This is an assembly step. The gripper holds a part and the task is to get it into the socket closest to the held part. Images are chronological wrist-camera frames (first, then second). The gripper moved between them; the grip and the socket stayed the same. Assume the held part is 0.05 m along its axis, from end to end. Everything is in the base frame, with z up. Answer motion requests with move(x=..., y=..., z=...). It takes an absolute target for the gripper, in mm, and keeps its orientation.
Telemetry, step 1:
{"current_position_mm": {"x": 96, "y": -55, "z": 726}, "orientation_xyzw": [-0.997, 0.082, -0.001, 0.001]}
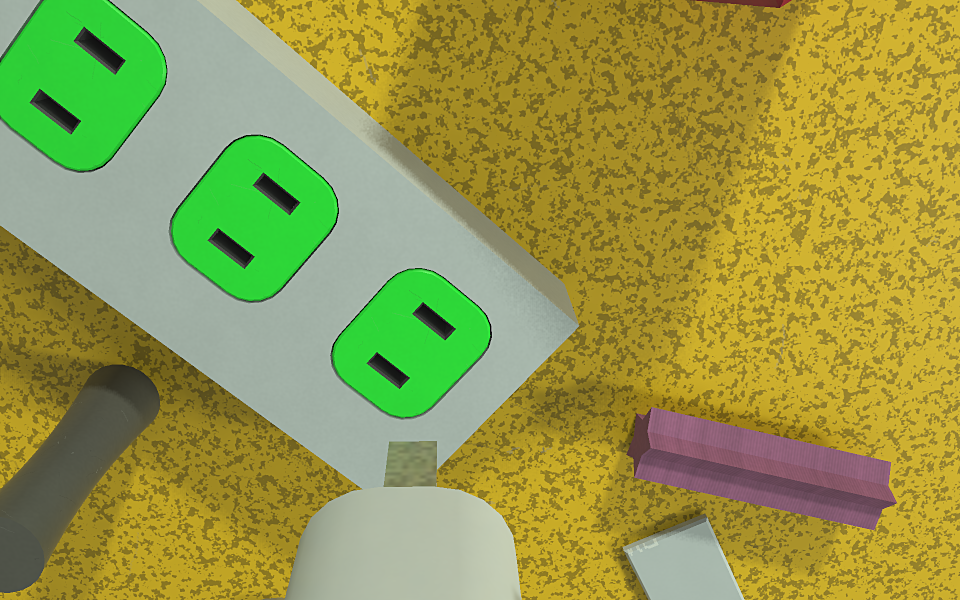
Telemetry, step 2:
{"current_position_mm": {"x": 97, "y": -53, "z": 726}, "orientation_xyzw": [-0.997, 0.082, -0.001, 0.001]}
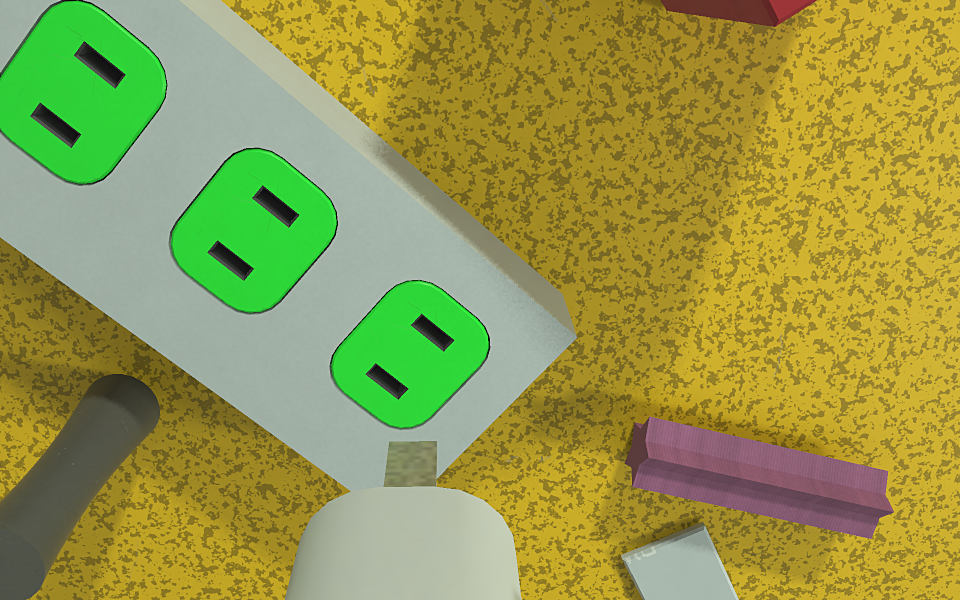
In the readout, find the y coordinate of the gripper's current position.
-53 mm

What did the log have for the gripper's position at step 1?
{"x": 96, "y": -55, "z": 726}

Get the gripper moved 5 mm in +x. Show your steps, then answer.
Now at {"x": 97, "y": -53, "z": 726}
Move by {"x": 5, "y": 0, "z": 0}
x: 97 + 5 = 102
y: -53 + 0 = -53
z: 726 + 0 = 726
Answer: move(x=102, y=-53, z=726)

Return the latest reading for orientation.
[-0.997, 0.082, -0.001, 0.001]
